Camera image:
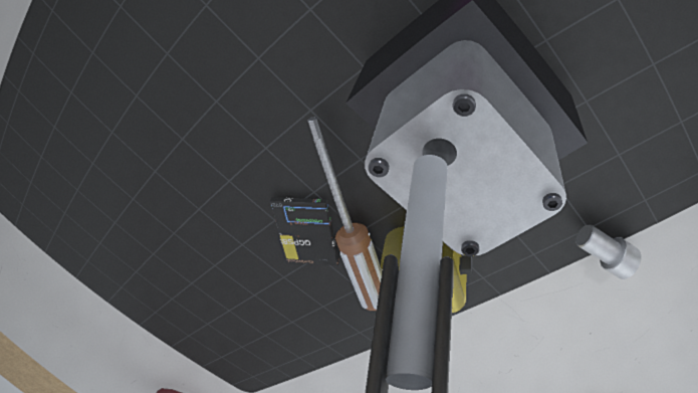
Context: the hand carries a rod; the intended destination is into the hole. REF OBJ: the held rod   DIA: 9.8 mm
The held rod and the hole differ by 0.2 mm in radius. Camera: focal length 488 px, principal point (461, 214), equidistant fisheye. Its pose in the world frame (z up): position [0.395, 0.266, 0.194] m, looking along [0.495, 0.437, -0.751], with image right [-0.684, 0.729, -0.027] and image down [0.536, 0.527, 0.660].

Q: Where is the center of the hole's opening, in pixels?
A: (439, 153)

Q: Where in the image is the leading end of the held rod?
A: (430, 167)

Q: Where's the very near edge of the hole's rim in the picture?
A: (441, 138)

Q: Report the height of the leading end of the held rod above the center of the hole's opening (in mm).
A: 5.7

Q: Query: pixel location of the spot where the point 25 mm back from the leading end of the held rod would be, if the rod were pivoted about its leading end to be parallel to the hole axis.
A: (422, 227)

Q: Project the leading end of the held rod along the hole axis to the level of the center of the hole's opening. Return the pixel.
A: (431, 156)

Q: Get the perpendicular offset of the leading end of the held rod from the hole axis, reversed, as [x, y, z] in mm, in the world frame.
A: [-2.4, 0.9, 0.0]

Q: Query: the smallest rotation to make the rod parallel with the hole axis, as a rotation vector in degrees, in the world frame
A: [5, -6, 0]

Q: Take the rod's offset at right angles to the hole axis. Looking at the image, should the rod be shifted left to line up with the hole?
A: No

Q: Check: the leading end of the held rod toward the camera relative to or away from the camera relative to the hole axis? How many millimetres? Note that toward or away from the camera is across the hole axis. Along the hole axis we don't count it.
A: 1.5 mm away

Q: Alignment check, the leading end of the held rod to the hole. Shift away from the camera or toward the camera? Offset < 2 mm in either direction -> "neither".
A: neither

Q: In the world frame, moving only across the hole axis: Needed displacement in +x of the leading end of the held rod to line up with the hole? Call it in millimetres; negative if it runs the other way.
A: -2.4

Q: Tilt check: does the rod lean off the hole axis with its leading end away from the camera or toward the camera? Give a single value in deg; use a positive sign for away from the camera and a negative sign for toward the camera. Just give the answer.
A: -8

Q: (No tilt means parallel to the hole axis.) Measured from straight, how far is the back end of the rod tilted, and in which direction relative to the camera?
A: 8°, away from the camera
